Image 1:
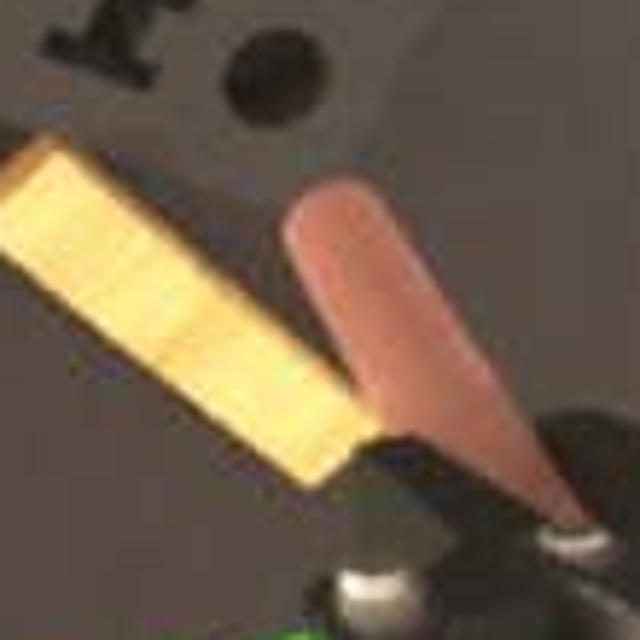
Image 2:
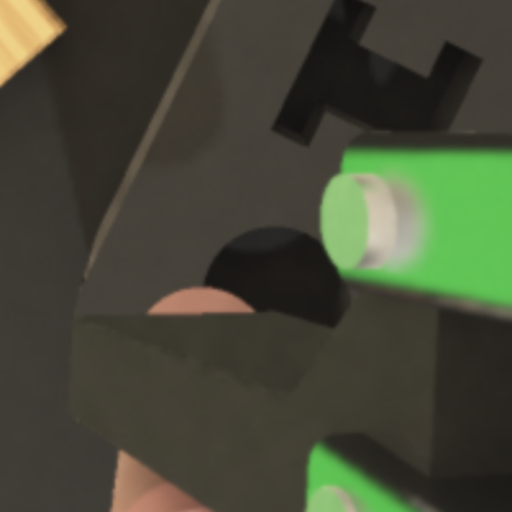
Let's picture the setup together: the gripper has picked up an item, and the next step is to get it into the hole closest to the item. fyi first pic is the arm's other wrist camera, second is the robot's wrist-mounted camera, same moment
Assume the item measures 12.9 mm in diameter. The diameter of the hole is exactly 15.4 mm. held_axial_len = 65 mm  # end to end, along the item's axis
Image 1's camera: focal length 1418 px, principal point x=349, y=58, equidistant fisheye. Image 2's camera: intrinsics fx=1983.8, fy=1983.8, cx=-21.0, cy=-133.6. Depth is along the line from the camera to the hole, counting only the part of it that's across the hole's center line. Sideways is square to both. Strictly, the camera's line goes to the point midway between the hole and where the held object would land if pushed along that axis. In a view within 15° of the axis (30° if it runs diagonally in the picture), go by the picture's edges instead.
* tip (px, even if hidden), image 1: x=330, y=219
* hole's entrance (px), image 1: x=276, y=79
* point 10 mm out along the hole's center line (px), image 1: x=297, y=114
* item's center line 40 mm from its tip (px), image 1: x=449, y=422
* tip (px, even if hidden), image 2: x=202, y=353
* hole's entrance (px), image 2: x=275, y=300
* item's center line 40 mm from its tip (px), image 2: x=205, y=473
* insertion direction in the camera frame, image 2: [0.11, 0.03, 0.99]
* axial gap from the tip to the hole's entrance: 23.5 mm
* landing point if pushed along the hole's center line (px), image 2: x=200, y=304
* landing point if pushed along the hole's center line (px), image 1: x=278, y=129
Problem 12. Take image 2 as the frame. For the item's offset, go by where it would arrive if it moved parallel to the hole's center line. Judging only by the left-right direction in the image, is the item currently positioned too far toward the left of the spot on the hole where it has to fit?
Yes
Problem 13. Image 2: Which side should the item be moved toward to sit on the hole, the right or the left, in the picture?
right
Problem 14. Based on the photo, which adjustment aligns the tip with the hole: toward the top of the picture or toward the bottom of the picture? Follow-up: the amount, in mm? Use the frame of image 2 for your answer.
up, 0.6 mm
